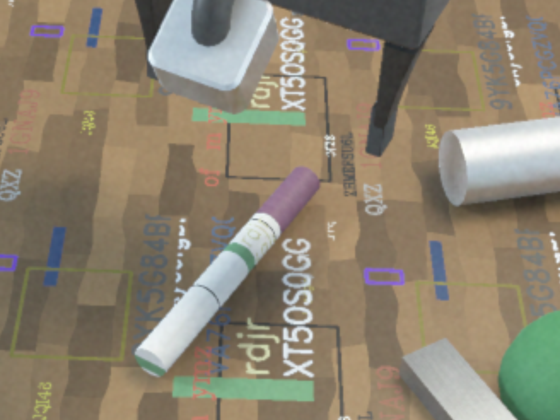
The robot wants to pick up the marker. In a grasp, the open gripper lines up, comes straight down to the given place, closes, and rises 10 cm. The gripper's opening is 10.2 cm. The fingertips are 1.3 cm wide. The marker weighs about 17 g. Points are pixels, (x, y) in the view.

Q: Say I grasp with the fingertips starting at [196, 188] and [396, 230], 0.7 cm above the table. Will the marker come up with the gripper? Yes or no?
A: Yes
